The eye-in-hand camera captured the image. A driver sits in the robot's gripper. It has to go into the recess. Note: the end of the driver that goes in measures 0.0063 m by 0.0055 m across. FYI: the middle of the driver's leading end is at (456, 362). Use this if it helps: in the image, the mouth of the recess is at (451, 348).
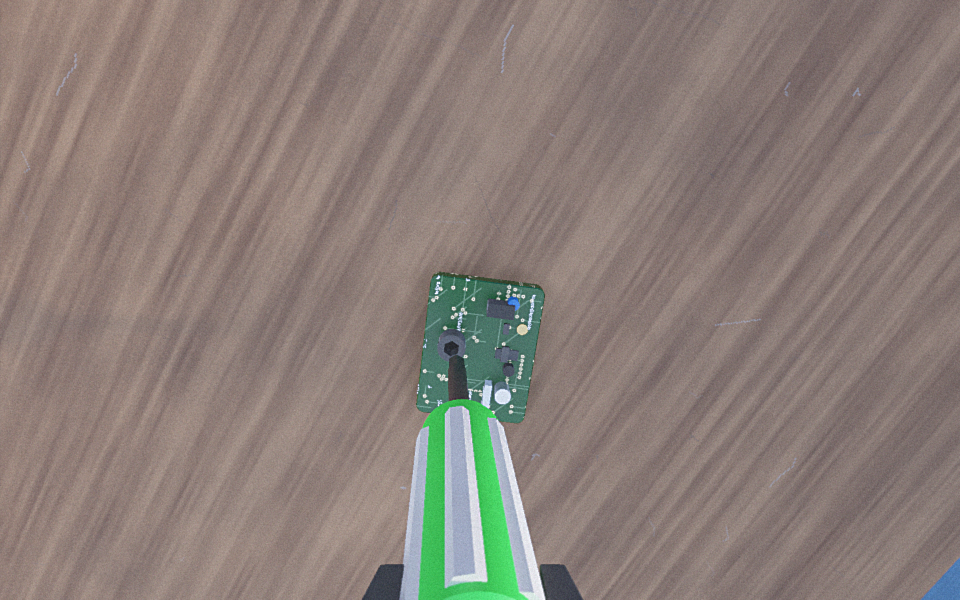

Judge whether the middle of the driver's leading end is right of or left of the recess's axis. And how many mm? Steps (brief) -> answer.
Tip at (456, 362), recess at (451, 348)
Gap along the axis ≈ 20.5 mm
Pushed straight in, it lands at (457, 343)
Its miss has a component of 6.1 px right
Scale that way ≈ 2.53 px/mm
Offset = 6.1 / 2.53 = 2.4 mm
Answer: Right, 2.4 mm

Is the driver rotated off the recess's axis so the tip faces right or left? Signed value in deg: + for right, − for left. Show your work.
Tip at (456, 362)
50 mm back along its center line: (460, 419)
If it were straight, that would be at (451, 427)
The difference has a component of 8.2 px right
At about 3.66 px/mm, that's 8.2 / 3.66 = 2.2 mm
Its rear end leans asin(2.2 / 50) = 3° that way, so its tip points left
Answer: -3

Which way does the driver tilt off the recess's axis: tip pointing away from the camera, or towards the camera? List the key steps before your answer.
Tip at (456, 362)
50 mm back along its center line: (460, 419)
If it were straight, that would be at (451, 427)
The difference has a component of 8.3 px towards the camera
At about 3.35 px/mm, that's 8.3 / 3.35 = 2.5 mm
Its rear end leans asin(2.5 / 50) = 3° that way, so its tip points away from the camera
Answer: Away

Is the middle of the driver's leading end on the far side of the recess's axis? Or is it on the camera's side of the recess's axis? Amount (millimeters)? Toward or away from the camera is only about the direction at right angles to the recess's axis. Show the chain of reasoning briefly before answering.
Tip at (456, 362), recess at (451, 348)
Gap along the axis ≈ 20.5 mm
Pushed straight in, it lands at (457, 343)
Its miss has a component of 5.4 px towards the camera
Scale that way ≈ 2.39 px/mm
Offset = 5.4 / 2.39 = 2.3 mm
Answer: Camera's side, 2.3 mm
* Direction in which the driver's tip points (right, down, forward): [-0.05, -0.20, 0.98]
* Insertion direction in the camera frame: [0.00, -0.25, 0.97]
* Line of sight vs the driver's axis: 18 degrees
